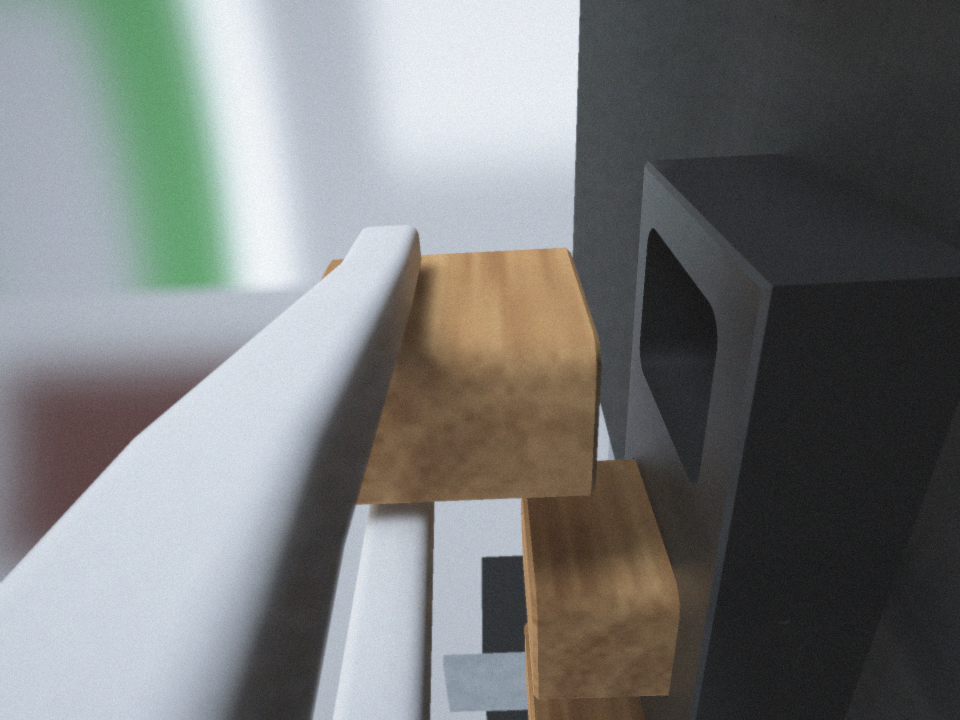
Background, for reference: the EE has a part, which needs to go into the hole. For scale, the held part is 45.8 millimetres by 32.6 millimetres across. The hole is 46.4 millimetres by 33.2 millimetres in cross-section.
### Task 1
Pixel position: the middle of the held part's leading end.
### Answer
(580, 362)
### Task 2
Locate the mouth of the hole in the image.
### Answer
(670, 345)
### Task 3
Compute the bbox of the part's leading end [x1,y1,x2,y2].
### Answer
[566, 245, 602, 500]
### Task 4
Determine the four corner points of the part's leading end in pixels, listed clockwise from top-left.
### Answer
(568, 245), (602, 348), (595, 500), (566, 370)
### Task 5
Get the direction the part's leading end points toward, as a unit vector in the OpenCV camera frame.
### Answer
[1.00, -0.05, -0.03]
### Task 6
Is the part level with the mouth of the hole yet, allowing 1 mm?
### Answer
no
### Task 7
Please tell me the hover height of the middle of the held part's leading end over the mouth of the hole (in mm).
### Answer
16
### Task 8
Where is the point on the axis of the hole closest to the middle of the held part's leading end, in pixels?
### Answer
(583, 349)
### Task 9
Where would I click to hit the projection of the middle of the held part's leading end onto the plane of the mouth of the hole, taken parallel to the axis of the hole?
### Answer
(665, 358)
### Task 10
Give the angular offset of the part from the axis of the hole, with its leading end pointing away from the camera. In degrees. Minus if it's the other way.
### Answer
0.0
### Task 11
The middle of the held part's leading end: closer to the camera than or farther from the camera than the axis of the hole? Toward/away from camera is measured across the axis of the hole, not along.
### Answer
farther
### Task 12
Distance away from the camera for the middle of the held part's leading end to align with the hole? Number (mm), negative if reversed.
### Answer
-4
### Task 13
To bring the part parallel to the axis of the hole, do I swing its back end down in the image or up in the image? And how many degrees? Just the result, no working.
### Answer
0.0°
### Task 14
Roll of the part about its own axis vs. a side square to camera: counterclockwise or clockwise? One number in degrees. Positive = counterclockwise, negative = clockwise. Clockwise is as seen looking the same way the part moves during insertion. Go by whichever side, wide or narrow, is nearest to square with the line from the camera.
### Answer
-30.9
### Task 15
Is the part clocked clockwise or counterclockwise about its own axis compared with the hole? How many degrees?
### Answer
1.3° clockwise
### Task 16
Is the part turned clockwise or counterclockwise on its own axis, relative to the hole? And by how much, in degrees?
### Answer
1.3° clockwise
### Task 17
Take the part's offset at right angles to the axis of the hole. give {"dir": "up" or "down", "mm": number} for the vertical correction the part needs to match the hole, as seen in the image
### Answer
{"dir": "up", "mm": 2}
